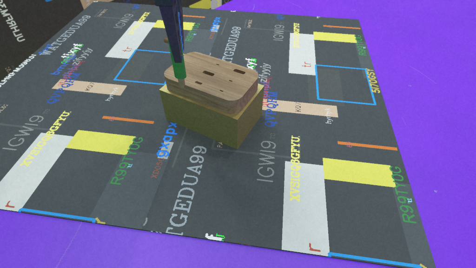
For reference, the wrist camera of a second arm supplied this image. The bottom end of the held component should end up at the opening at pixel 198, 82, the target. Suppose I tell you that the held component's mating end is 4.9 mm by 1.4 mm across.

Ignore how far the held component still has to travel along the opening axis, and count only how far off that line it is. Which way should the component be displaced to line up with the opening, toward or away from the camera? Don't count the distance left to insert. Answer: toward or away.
away
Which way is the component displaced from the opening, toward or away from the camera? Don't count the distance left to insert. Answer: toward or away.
toward
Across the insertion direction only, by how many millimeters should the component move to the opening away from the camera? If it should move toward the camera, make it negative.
+4 mm
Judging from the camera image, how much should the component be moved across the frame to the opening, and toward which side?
12 mm toward the right
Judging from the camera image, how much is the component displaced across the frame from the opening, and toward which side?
12 mm toward the left
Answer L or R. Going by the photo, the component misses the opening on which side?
L
